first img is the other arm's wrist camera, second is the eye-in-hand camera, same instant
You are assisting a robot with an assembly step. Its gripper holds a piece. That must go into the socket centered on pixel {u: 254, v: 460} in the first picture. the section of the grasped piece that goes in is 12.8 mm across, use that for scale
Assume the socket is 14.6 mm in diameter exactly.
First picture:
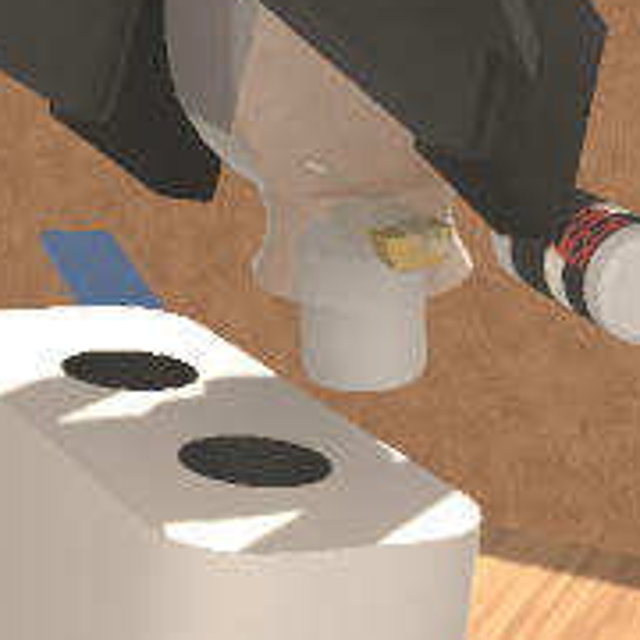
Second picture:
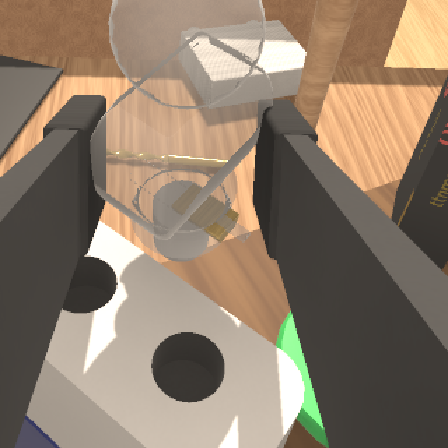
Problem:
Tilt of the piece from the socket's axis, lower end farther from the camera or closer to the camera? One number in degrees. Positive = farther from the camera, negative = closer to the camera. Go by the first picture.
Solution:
7
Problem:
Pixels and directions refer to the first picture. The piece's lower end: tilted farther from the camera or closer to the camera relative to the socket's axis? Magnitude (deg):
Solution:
7° farther
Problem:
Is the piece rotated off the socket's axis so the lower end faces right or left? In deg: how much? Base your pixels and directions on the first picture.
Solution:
7° right
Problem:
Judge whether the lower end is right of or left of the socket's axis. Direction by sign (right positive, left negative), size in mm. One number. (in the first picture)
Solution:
10
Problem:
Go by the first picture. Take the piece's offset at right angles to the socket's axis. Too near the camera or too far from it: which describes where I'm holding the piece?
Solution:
Too far from it.
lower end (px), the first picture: (364, 368)
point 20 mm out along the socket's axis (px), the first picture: (273, 252)
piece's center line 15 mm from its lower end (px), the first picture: (359, 232)
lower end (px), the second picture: (181, 238)
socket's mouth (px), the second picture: (188, 365)
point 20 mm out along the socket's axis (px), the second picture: (198, 308)
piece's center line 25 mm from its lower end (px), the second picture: (183, 176)
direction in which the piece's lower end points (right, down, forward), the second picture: [-0.05, 0.65, 0.76]
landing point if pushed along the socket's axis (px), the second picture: (180, 242)
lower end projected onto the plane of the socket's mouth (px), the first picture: (362, 382)
